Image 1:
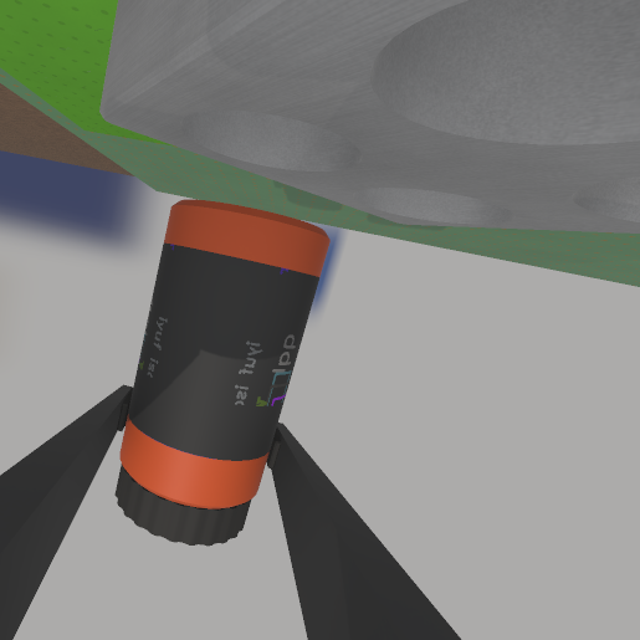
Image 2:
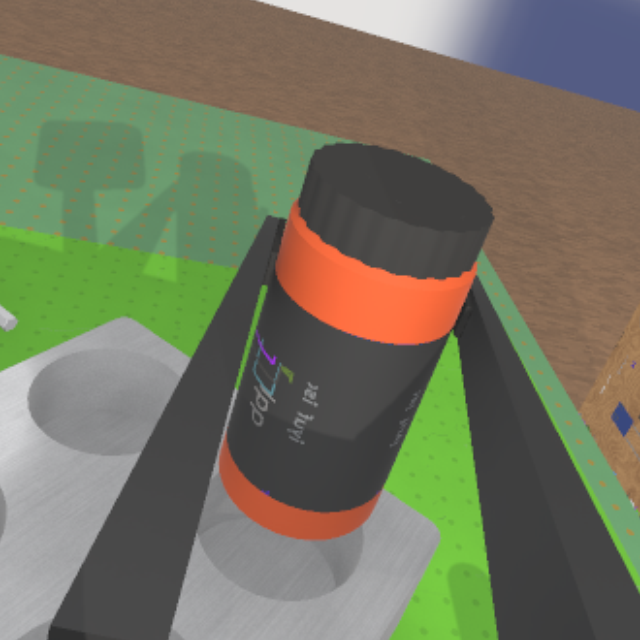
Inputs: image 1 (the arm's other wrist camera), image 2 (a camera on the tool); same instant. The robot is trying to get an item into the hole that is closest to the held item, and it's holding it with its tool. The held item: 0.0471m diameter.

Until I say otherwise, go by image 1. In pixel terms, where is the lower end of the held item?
[250, 217]
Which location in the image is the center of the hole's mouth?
[267, 145]
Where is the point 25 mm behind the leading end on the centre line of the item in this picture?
[230, 301]
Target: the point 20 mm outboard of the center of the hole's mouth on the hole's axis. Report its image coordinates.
[250, 216]
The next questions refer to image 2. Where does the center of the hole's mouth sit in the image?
[282, 522]
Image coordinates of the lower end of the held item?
[298, 475]
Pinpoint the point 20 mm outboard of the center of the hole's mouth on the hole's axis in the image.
[299, 474]
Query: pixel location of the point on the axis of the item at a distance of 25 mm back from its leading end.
[322, 410]
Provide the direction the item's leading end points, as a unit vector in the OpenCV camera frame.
[-0.30, 0.86, 0.42]
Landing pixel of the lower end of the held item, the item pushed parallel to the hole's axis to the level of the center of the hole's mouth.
[281, 524]
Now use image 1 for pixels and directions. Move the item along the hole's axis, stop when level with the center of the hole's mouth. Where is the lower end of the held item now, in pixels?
[269, 144]
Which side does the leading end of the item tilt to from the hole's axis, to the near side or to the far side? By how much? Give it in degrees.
0 deg
